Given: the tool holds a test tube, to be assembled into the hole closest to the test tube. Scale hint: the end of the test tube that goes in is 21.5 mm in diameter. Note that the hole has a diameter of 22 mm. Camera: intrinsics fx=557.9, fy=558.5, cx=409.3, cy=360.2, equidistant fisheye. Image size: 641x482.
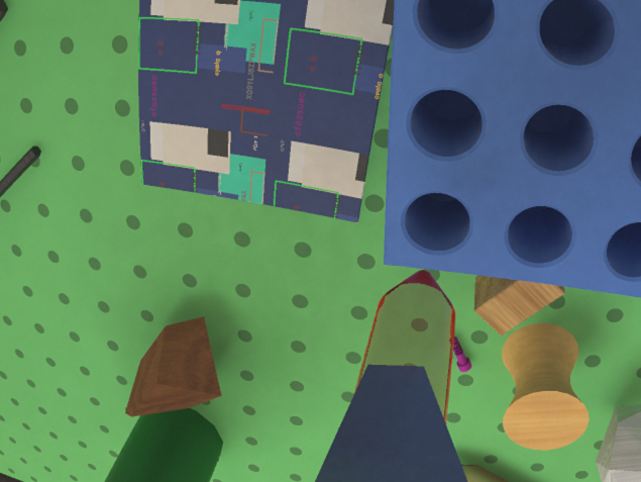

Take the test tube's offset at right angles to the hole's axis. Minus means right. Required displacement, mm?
-1.5 mm
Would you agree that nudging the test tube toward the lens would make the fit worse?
No
